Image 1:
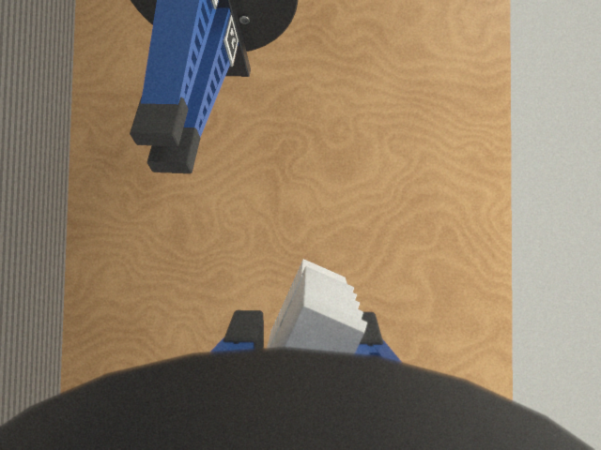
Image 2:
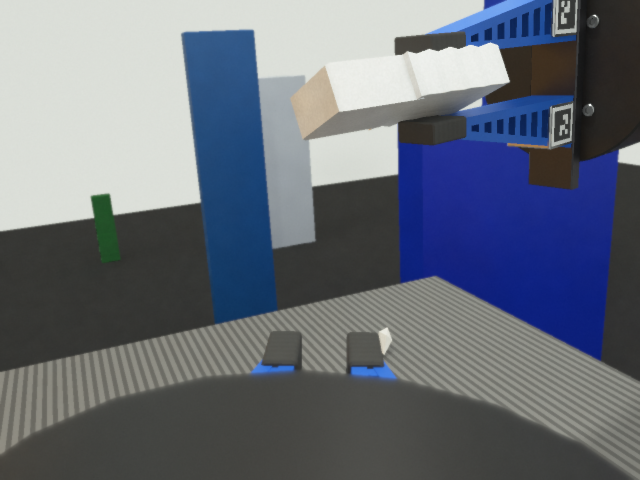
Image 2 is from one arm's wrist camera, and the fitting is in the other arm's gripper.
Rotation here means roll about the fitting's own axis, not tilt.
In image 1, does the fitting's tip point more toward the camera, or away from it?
away
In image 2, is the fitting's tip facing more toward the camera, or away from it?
toward
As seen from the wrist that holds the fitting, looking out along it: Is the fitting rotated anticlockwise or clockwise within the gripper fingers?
clockwise
